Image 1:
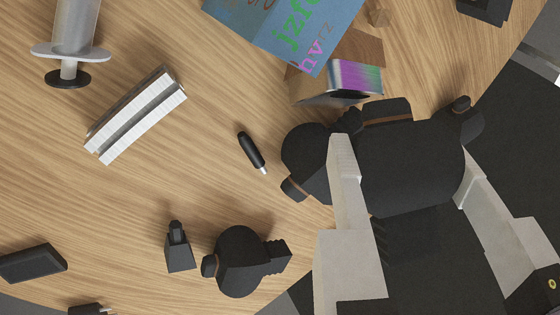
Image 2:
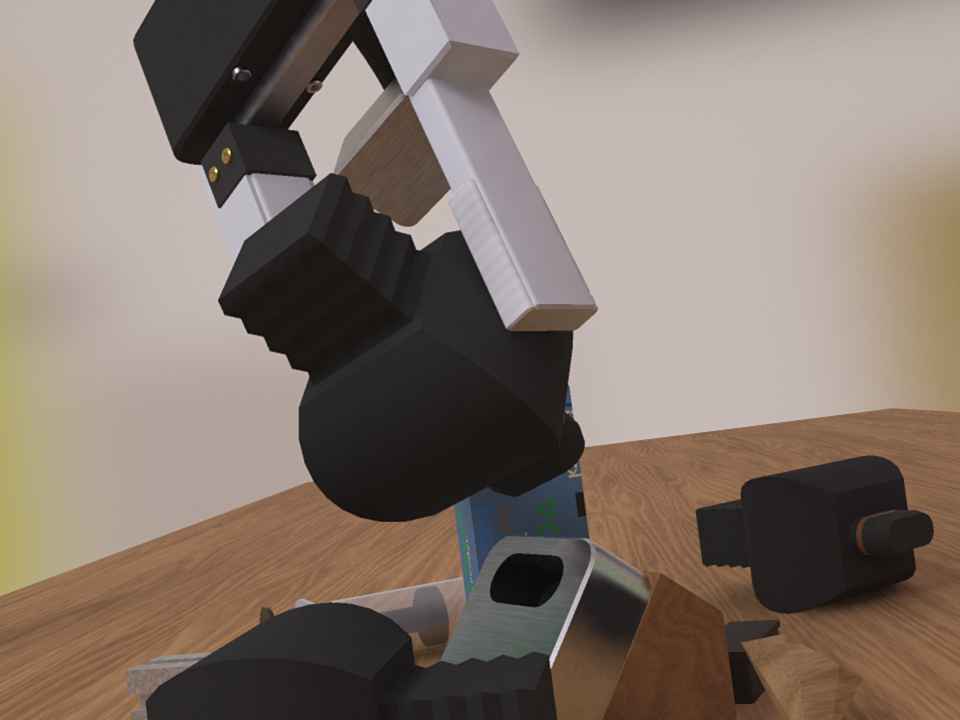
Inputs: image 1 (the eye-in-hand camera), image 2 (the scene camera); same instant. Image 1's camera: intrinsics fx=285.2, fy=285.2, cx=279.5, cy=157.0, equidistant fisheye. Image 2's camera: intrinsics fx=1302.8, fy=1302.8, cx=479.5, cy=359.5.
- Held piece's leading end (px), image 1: (384, 101)
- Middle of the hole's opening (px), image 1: (350, 96)
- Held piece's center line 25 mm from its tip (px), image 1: (393, 146)
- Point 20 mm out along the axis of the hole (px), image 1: (353, 128)
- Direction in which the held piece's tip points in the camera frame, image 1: [-0.17, -0.98, 0.05]
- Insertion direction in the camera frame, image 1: [-0.07, -1.00, 0.00]
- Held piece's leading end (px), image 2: (545, 466)
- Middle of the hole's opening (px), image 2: (525, 579)
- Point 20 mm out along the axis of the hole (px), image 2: (461, 540)
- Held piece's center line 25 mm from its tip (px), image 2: (475, 406)
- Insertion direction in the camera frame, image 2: [0.76, 0.52, 0.40]
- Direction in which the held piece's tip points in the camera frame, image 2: [0.68, 0.59, 0.42]
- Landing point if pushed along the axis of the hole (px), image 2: (569, 482)
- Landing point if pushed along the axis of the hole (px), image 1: (382, 87)

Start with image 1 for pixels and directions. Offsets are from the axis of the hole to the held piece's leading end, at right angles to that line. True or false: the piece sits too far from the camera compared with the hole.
False

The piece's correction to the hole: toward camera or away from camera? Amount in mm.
Away from camera, 17.5 mm.

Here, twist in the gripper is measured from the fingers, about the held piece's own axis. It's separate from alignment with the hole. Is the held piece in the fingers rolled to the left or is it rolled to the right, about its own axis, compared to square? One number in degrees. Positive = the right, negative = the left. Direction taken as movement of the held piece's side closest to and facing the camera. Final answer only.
-1

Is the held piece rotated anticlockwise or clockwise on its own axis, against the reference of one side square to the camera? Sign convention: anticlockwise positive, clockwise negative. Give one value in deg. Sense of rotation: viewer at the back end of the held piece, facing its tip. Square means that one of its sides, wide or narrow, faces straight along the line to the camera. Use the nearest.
-22

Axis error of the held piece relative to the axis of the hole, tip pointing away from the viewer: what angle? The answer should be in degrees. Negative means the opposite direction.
1

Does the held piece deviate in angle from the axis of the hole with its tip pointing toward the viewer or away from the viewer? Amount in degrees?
1° away

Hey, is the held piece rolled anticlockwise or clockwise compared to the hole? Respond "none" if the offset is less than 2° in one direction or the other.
Anticlockwise

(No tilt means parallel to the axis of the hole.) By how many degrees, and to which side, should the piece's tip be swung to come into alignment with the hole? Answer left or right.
6 degrees, right

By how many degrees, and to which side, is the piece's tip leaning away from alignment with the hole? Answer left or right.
6 degrees, left
